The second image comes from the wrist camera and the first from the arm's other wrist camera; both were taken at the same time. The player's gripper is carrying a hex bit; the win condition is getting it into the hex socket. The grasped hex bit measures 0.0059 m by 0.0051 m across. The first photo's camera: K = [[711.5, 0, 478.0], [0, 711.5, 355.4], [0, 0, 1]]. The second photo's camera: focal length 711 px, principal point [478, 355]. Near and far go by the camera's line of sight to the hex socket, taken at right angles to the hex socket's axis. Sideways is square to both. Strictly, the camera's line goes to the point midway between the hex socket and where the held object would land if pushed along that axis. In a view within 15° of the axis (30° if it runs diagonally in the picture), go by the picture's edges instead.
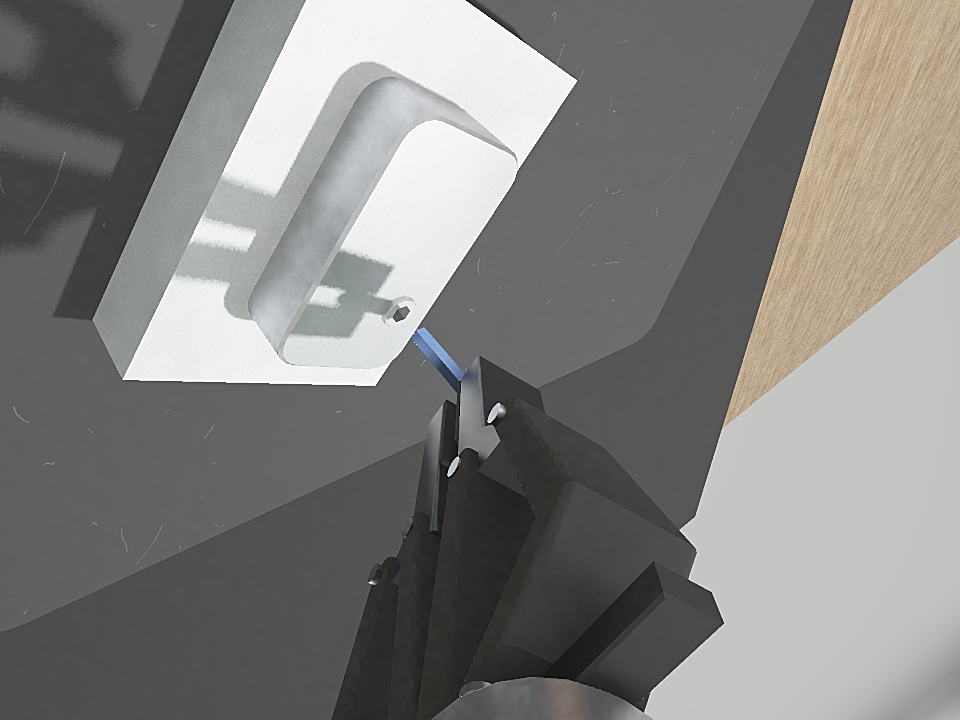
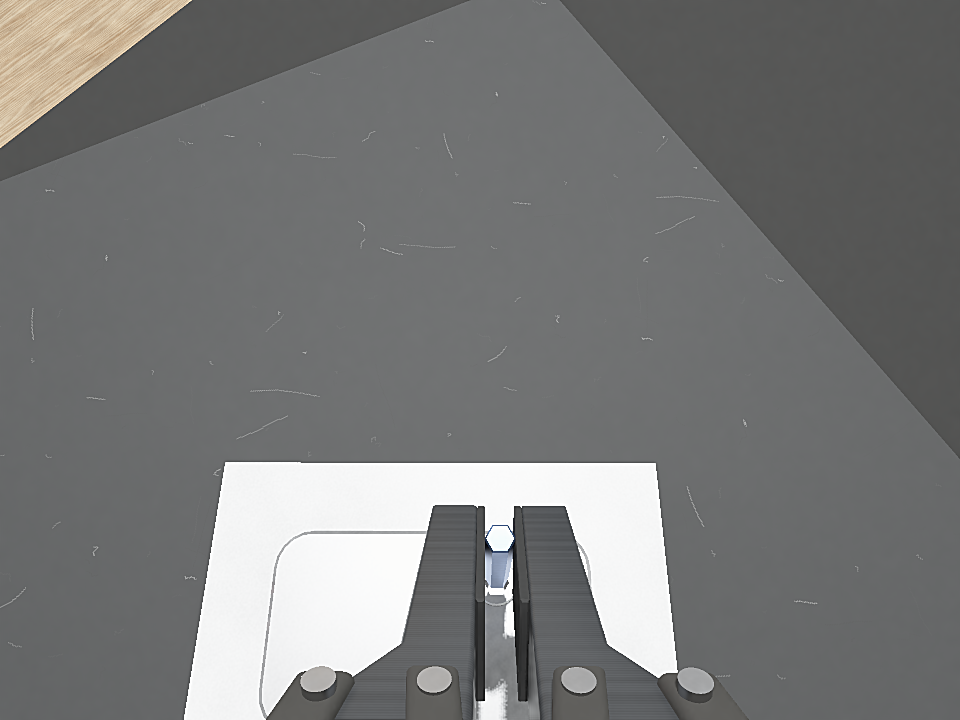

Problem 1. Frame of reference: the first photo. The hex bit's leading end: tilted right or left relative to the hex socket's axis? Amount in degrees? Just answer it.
0°

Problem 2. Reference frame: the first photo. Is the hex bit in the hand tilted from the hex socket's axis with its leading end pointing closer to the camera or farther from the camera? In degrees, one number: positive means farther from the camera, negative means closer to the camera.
0

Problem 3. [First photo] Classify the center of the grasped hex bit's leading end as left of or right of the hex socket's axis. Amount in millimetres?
0.1 mm right

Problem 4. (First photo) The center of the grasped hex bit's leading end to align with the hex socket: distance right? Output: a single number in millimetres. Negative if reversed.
-0.1

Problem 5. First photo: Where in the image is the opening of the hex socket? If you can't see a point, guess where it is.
[401, 314]

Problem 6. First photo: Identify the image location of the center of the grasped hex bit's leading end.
[418, 334]

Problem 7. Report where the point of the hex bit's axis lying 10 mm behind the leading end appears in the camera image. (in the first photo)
[437, 356]

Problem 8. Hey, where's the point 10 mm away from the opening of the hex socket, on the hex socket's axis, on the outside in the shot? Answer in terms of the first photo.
[419, 335]

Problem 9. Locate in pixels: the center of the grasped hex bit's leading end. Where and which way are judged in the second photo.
[496, 577]

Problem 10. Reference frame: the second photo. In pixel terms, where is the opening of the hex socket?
[496, 582]

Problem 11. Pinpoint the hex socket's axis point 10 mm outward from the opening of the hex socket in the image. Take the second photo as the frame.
[497, 576]

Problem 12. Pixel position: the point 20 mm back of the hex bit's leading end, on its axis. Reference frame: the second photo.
[497, 562]

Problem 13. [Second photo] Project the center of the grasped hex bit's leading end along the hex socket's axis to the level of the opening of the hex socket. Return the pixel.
[496, 582]

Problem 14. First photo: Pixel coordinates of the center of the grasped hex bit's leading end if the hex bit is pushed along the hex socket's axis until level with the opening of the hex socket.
[401, 313]

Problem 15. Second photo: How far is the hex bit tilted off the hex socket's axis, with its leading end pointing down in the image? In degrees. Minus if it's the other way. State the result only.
0
